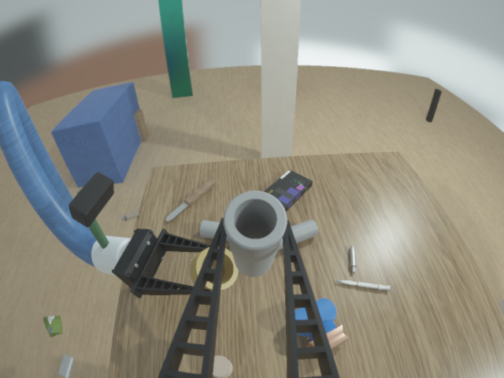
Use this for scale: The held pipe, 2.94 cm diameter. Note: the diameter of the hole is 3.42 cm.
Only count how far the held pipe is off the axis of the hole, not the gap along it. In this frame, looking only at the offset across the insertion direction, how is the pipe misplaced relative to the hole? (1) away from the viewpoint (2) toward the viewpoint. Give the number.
1

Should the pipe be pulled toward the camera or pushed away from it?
pulled

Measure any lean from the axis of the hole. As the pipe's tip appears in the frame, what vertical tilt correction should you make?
Tip tilted up

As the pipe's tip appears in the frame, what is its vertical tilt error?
Tip tilted down

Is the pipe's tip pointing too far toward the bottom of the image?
Yes

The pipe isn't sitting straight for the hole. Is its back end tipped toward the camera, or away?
Toward

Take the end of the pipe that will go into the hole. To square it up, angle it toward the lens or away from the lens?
Toward the lens
